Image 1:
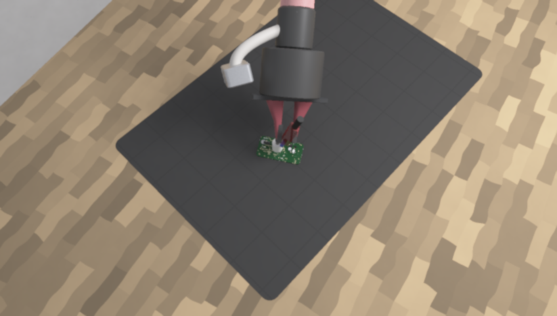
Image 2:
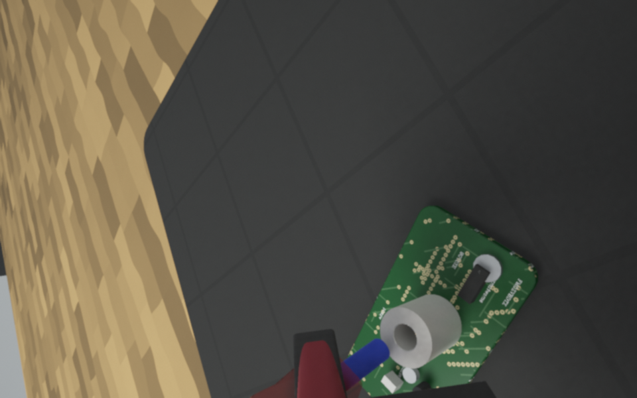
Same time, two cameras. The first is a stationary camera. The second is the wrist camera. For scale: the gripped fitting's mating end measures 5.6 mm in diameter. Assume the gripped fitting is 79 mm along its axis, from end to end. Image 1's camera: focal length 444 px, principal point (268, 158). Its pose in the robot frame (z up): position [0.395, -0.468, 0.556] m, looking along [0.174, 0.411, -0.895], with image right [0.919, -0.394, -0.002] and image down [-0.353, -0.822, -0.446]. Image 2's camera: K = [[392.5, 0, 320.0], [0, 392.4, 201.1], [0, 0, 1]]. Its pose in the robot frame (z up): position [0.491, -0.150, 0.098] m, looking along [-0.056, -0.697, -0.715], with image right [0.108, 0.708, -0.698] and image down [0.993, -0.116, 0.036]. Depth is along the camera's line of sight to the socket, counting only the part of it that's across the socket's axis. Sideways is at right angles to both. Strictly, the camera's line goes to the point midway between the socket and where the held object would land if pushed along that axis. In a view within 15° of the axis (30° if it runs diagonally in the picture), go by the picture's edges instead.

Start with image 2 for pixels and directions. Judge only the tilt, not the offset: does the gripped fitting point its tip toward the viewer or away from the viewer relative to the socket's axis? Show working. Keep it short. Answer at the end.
Tip at (381, 348)
10 mm back along its center line: (353, 369)
If it were straight, that would be at (356, 361)
The difference has a component of 7.3 px away from the viewer
At about 3.03 px/mm, that's 7.3 / 3.03 = 2.4 mm
Its tail end leans asin(2.4 / 10) = 14° that way, so its tip points toward the viewer
Answer: toward
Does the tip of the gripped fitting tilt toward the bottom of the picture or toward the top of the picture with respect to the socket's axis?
up
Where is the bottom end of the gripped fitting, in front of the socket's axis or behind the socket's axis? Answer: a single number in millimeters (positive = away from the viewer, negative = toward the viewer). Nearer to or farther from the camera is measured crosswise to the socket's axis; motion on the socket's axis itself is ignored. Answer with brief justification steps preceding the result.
Image 2: tip at (381, 348), socket at (404, 337)
Image 1: tip at (281, 145), socket at (277, 142)
Let g be the gap along the axis, d the offset away from image 2's camera, and s the offset downward in image 2
s ≈ -0.2 mm
In image 2 it looks 6.3 mm out along the axis: 0.61 g + 0.79 d = 6.3
In image 1 it looks -3.6 mm out along the axis: 0.48 g - 0.53 d + 0.7 s = -3.6
Solving: g = 0.9 mm, d = 7.3 mm
Answer: 7.3
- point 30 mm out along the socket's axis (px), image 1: (277, 131)
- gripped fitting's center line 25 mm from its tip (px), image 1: (287, 137)
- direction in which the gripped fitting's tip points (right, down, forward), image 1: [-0.27, 0.38, 0.89]
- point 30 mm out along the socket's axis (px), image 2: (315, 383)
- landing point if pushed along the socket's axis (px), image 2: (383, 347)
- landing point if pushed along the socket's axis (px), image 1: (281, 145)
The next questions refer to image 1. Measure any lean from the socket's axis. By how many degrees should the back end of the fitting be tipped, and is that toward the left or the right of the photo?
16°, toward the left.
